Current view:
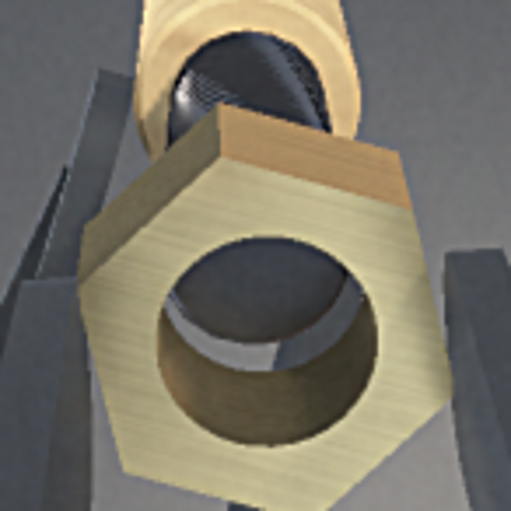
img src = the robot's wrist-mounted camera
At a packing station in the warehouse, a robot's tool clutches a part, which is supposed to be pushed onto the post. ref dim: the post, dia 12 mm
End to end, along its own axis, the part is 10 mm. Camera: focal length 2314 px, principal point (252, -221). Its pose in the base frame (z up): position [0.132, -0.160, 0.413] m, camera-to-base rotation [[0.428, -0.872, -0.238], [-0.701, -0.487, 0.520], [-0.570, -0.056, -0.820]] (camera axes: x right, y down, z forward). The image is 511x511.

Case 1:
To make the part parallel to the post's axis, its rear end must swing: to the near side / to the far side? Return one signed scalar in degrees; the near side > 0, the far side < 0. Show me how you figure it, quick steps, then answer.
If it were straight, the part would be seen about 19° from end-on
It's seen about 22° from end-on
Its rear end leans 22 - 19 = 3° to the far side, so its leading end points to the near side
So: 3

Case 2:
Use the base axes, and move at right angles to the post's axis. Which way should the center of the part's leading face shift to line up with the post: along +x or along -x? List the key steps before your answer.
Move right ≈ -0.3 mm, along [0.48, -0.67, -0.57]
Move to the far side ≈ -1.0 mm, along [-0.87, -0.46, -0.19]
x: -0.3 × 0.48 + -1.0 × -0.87 = 0.7 mm
So: +x

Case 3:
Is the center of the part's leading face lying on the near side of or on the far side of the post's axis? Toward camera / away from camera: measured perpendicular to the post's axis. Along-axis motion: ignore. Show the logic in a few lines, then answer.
Leading end at (262, 273), post at (255, 255)
Gap along the axis ≈ 0.6 mm
Pushed straight on, it lands at (262, 270)
Its miss has a component of 15.6 px to the far side
Scale that way ≈ 16.03 px/mm
Offset = 15.6 / 16.03 = 1.0 mm
So: Far side

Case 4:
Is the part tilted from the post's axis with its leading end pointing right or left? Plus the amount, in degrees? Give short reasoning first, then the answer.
Leading end at (262, 273)
10 mm back along its center line: (266, 340)
If it were straight, that would be at (266, 333)
The difference has a component of 0.2 px right
At about 17.91 px/mm, that's 0.2 / 17.91 = 0.0 mm
Its rear end leans asin(0.0 / 10) = 0° that way
So: 0°

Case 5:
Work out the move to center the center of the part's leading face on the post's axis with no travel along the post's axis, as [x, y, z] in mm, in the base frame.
[0.7, 0.7, 0.4]

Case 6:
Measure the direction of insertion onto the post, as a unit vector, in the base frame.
[-0.14, 0.59, -0.80]

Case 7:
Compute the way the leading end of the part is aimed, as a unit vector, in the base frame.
[-0.10, 0.61, -0.79]
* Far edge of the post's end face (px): (261, 346)
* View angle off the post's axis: 19°
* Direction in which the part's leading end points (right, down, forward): [-0.02, -0.16, 0.99]
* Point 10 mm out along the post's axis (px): (258, 313)
